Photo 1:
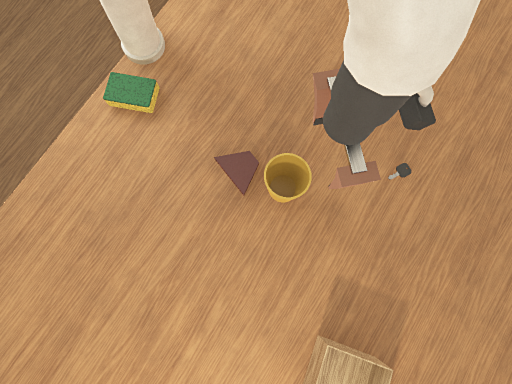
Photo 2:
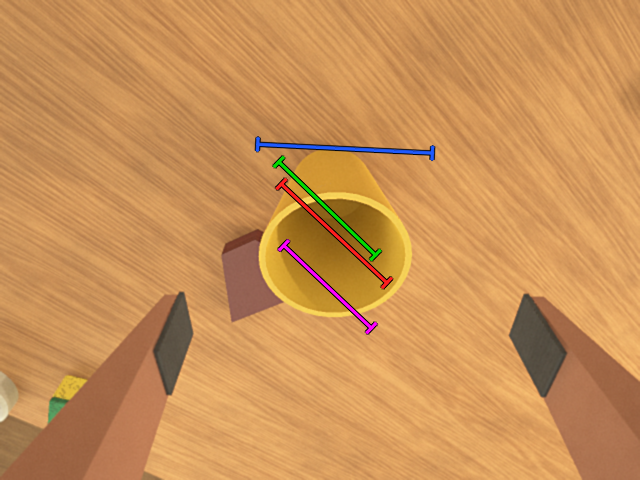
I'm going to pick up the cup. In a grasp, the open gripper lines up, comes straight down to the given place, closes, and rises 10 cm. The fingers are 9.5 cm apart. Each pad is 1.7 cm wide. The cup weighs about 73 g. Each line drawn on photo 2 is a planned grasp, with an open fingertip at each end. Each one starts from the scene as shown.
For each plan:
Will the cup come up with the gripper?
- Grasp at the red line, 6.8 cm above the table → Yes.
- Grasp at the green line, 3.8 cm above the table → Yes.
